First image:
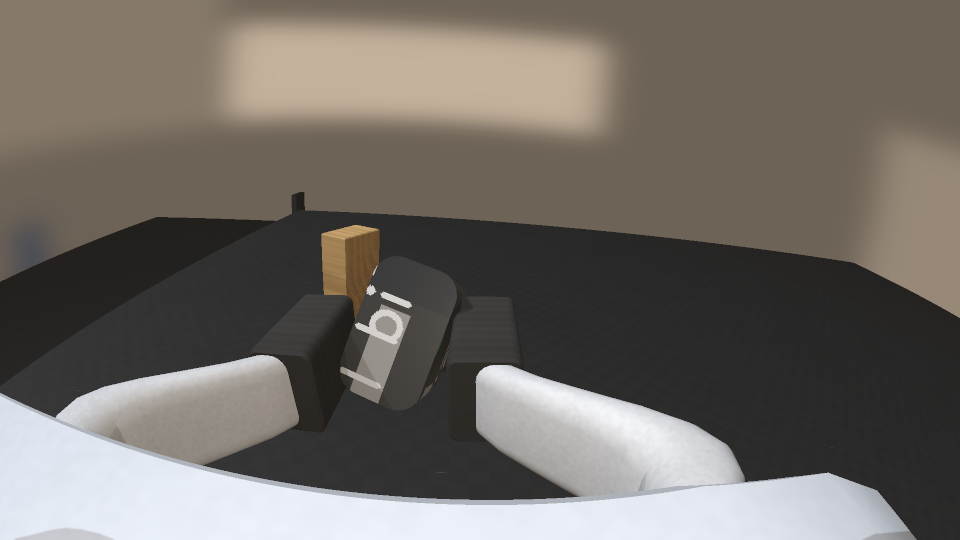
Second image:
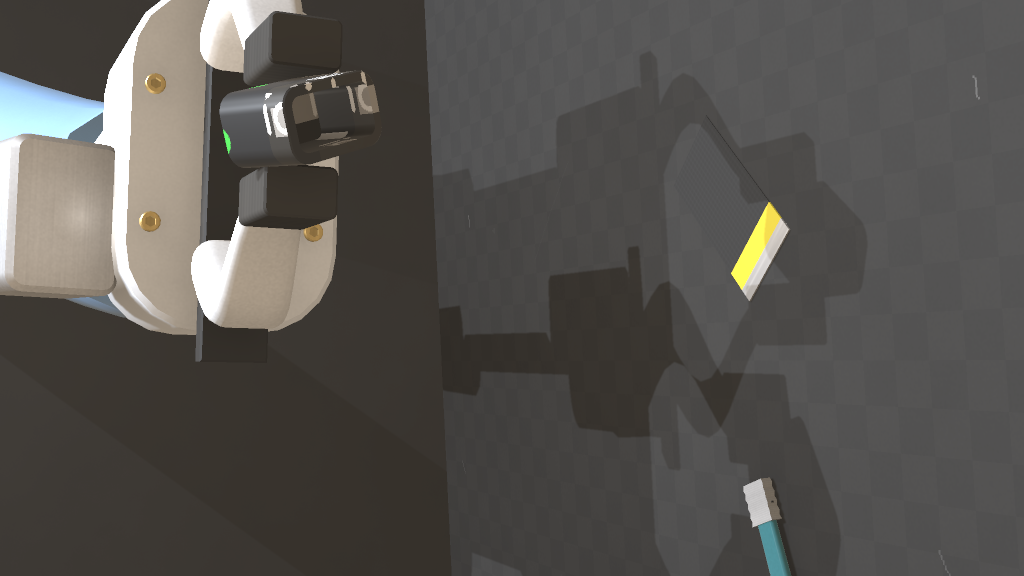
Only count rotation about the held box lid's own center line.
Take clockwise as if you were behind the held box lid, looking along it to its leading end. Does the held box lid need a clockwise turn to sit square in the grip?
No
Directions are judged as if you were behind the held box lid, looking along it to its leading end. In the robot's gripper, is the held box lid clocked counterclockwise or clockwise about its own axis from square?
Clockwise
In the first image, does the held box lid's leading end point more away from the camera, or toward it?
Away
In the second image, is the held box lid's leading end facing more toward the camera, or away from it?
Toward
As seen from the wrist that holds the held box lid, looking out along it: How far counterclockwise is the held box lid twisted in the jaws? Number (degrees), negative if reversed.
-20.7
